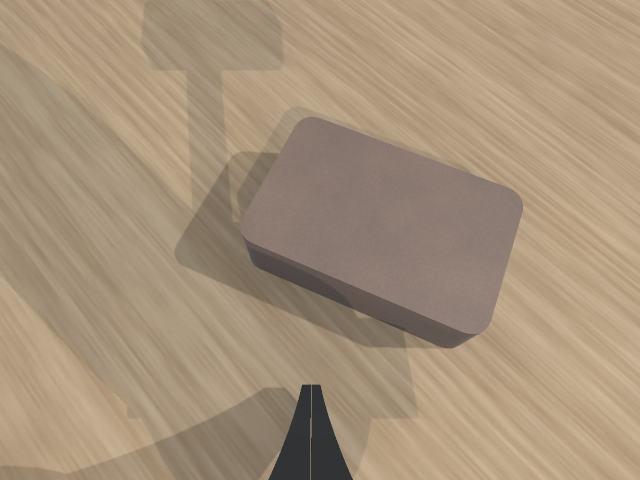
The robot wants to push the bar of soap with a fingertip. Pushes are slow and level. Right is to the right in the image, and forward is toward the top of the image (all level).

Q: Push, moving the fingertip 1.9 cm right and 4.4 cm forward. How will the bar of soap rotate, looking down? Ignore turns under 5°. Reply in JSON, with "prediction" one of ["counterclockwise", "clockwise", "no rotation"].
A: {"prediction": "no rotation"}
